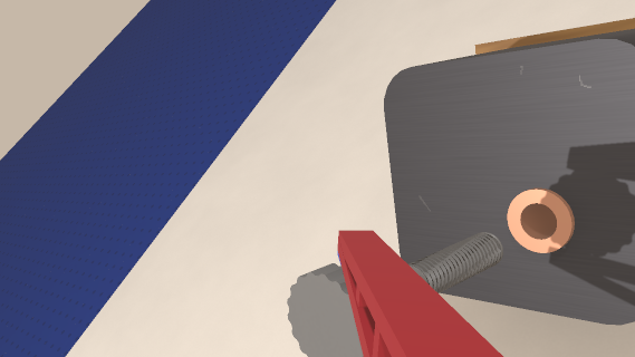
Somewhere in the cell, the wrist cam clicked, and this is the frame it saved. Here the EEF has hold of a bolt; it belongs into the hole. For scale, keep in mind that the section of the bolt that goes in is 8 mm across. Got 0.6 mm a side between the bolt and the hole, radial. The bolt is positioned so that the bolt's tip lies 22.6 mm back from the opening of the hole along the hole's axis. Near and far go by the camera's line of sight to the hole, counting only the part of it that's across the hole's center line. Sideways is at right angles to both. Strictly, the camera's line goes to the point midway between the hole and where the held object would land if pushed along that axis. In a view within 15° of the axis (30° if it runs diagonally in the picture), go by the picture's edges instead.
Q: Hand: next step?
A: It's lined up and straight, so guide it straight in.

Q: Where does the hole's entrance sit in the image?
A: (538, 221)

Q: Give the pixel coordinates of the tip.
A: (487, 248)

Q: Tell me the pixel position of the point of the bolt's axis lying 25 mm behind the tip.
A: (418, 281)

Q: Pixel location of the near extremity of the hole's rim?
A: (554, 213)

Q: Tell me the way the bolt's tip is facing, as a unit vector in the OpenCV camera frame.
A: [0.77, -0.25, 0.59]

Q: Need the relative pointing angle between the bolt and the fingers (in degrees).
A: 50.2

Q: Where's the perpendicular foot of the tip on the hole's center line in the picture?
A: (487, 248)

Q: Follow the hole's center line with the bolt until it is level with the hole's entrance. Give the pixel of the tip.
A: (538, 222)
